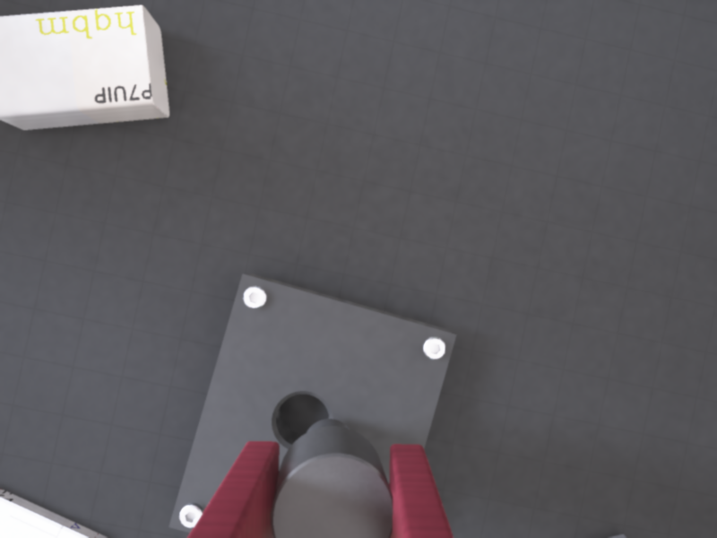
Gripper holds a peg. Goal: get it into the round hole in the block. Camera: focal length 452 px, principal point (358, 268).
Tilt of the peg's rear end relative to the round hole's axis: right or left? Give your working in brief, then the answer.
Tip at (328, 444)
30 mm back along its center line: (332, 495)
If it were straight, that would be at (325, 498)
The difference has a component of 6.6 px right
At about 4.62 px/mm, that's 6.6 / 4.62 = 1.4 mm
Its rear end leans asin(1.4 / 30) = 3° that way, so its tip points left
Final answer: Right
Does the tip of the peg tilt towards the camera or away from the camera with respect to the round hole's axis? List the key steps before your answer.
Tip at (328, 444)
30 mm back along its center line: (332, 495)
If it were straight, that would be at (325, 498)
The difference has a component of 3.8 px towards the camera
At about 4.64 px/mm, that's 3.8 / 4.64 = 0.8 mm
Its rear end leans asin(0.8 / 30) = 2° that way, so its tip points away from the camera
Final answer: Away
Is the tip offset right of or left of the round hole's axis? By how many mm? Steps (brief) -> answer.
Tip at (328, 444), round hole at (302, 421)
Gap along the axis ≈ 3.8 mm
Pushed straight in, it lands at (329, 439)
Its miss has a component of 29.0 px right
Scale that way ≈ 3.44 px/mm
Offset = 29.0 / 3.44 = 8.4 mm
Final answer: 8.4 mm right
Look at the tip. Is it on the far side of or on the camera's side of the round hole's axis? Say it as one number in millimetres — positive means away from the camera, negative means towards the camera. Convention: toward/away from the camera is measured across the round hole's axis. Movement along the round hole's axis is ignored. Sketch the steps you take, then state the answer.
Tip at (328, 444), round hole at (302, 421)
Gap along the axis ≈ 3.8 mm
Pushed straight in, it lands at (329, 439)
Its miss has a component of 13.8 px away from the camera
Scale that way ≈ 3.45 px/mm
Offset = 13.8 / 3.45 = 4.0 mm
Final answer: +4.0
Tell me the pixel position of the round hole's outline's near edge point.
(306, 395)
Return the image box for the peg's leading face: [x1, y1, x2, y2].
[303, 418, 353, 469]
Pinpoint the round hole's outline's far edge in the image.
(298, 448)
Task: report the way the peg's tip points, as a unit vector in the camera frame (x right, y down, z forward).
[-0.09, 0.02, 1.00]
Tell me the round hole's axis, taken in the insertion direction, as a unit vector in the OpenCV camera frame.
[-0.04, 0.00, 1.00]
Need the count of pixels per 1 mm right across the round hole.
3.5
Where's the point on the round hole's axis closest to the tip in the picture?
(301, 426)
